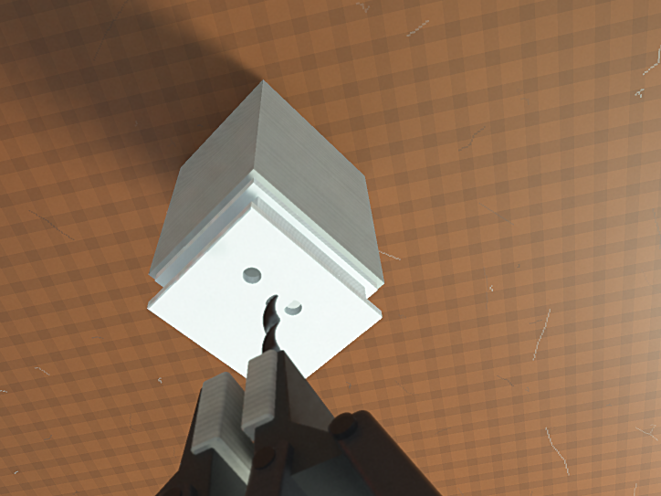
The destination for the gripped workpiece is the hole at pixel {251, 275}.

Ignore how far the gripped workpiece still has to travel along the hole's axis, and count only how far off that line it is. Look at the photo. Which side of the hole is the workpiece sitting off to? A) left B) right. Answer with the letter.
B
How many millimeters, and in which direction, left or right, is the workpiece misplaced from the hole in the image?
5.7 mm, right
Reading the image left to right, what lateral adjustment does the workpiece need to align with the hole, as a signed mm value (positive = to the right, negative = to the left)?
-5.7 mm
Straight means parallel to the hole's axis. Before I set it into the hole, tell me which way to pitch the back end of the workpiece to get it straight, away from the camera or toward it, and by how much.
Toward the camera by 2°
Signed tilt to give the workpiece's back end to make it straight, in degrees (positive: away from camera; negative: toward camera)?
-2°
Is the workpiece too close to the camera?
No.
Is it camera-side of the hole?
No.
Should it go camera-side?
Yes.
